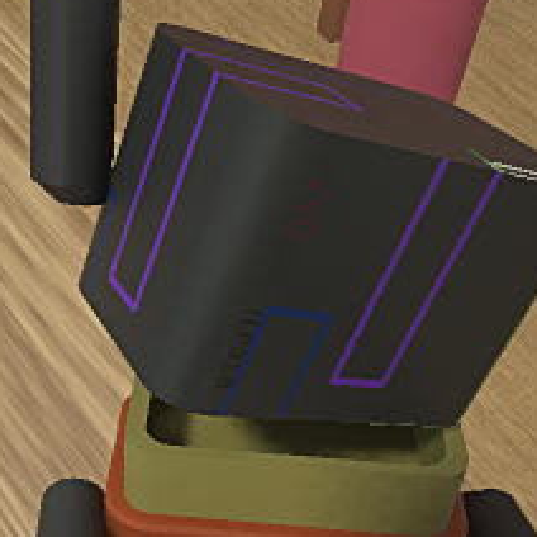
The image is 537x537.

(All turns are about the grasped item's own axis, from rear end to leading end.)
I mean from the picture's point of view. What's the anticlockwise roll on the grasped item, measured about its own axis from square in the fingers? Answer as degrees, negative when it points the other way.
29
